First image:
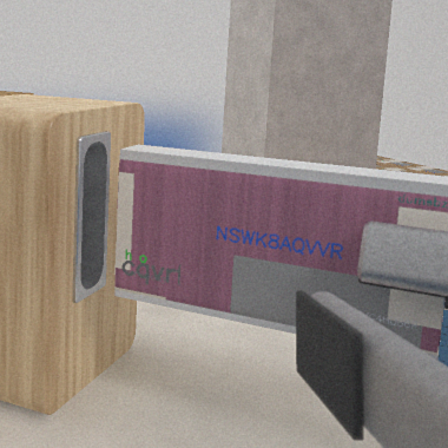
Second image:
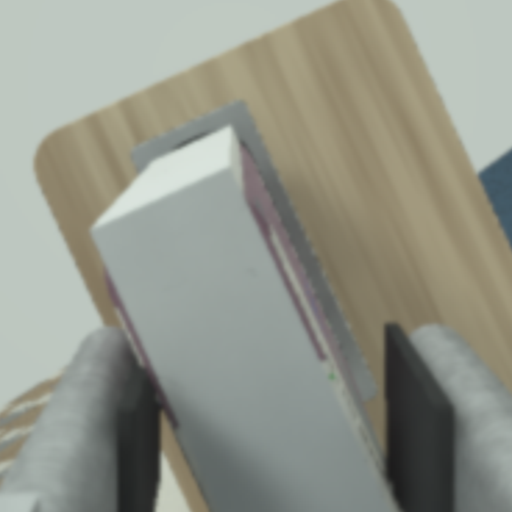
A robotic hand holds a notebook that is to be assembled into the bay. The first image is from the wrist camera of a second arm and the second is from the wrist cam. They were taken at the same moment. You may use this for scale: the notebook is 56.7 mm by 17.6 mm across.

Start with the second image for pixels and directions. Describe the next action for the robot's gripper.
It's lined up and straight, so push it straight in.

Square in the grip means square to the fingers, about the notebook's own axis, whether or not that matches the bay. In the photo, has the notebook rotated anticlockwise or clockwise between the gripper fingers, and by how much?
It has rotated 24° anticlockwise between the fingers.

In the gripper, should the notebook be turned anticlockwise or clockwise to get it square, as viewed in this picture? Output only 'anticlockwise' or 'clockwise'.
clockwise
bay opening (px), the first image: (94,216)
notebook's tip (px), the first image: (126,221)
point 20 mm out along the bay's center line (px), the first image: (141,223)
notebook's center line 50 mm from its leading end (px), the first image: (255,241)
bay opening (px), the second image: (254,273)
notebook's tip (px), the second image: (257,283)
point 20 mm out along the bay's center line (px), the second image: (256,289)
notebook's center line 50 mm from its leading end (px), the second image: (263,335)
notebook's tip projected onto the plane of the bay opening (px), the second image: (255,272)
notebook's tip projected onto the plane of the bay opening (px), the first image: (94,215)
